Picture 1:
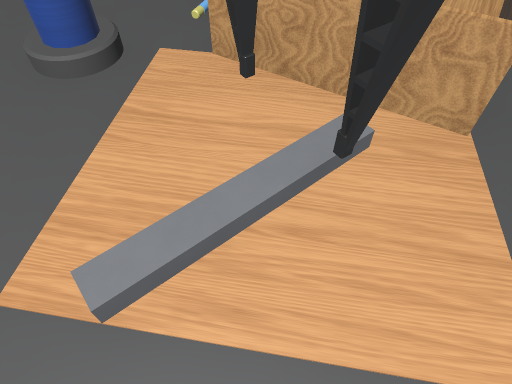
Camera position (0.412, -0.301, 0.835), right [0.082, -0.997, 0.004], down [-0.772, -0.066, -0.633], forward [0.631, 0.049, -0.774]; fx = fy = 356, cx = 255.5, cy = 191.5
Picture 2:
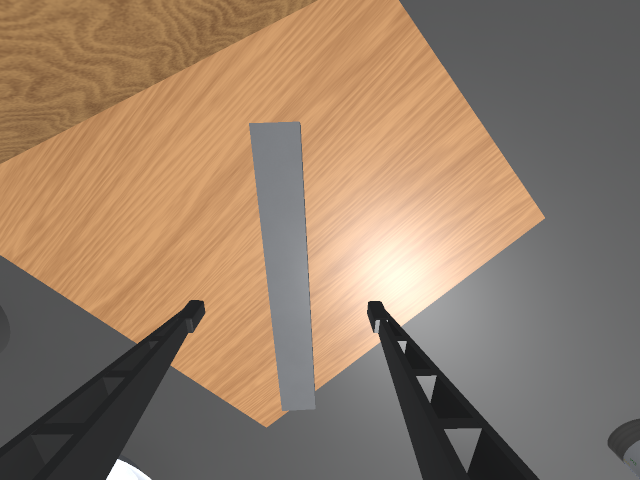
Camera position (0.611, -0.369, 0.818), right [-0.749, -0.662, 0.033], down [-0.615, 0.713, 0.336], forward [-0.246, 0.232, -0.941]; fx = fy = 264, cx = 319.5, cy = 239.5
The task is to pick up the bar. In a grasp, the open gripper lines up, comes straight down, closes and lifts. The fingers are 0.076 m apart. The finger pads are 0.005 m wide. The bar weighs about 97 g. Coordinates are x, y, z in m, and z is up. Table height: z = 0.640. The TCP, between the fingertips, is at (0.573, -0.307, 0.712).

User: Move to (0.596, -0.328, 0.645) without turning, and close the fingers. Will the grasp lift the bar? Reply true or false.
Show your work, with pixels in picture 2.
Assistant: Open fingertips: (230, 208) and (345, 210)
Their height above the table: 0.005 m
Way in: clear.
The fingers overlap it by 0.012 m from their tips.
Width at the pads: 0.028 m
Once gripped, the pads press on it head-on.
Weight: about 97 g
Center of mass: (289, 289), 0.059 m horizontally from the middle of where it's gripped
The pads can hold that.
Answer: true

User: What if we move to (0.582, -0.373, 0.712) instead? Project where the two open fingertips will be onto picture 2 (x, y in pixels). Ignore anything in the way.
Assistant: (277, 184) and (464, 188)

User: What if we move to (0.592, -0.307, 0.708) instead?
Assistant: (172, 278) and (336, 280)
